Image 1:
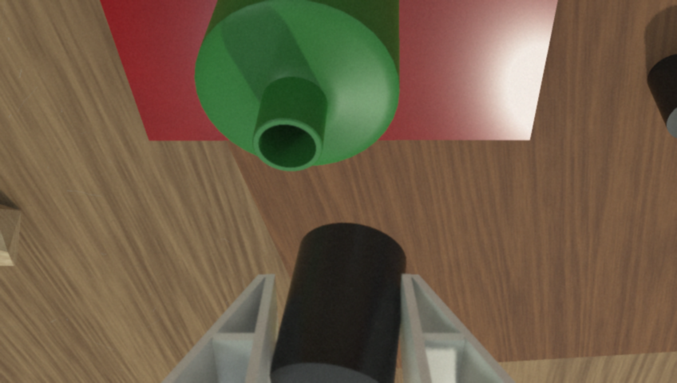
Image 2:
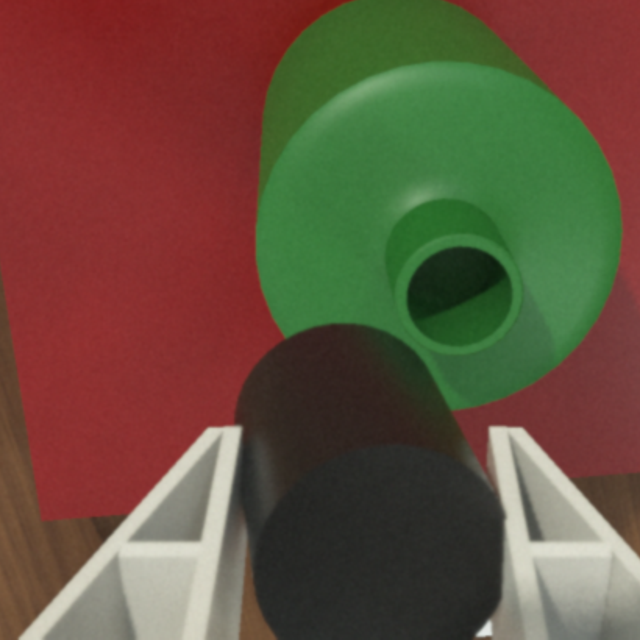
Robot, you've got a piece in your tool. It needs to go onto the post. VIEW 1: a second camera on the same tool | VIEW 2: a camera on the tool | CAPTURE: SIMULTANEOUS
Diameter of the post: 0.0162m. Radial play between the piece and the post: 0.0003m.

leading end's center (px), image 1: (352, 256)
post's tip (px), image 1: (287, 146)
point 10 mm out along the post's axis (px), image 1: (281, 177)
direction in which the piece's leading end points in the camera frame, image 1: [0.15, -0.73, 0.66]
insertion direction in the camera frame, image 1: [0.06, -0.72, 0.70]
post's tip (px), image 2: (459, 297)
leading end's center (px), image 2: (338, 419)
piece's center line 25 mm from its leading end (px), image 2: (377, 544)
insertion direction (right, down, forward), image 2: [-0.06, -0.33, 0.94]
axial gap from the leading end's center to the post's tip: 31.6 mm
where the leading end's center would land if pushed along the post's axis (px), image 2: (327, 306)
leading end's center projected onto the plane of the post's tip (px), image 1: (359, 146)
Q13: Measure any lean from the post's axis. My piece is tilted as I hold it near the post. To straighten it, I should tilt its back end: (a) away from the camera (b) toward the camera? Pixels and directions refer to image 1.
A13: b
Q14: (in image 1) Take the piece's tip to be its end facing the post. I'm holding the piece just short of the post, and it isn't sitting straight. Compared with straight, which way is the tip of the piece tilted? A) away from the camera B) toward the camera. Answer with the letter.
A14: B
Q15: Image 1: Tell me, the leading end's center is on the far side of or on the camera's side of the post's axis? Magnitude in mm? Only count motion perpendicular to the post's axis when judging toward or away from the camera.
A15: camera's side, 2.6 mm
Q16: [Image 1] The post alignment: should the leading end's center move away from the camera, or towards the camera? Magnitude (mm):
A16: away, 2.6 mm
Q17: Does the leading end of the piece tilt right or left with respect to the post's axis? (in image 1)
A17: right
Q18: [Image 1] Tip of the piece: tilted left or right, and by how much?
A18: Right by 5°
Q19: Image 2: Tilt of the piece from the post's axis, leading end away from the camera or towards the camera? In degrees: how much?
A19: away, 1°
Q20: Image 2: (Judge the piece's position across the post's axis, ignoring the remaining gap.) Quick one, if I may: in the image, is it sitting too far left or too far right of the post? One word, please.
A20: left
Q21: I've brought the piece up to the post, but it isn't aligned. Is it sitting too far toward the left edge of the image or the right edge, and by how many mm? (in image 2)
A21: The left edge, 16.2 mm
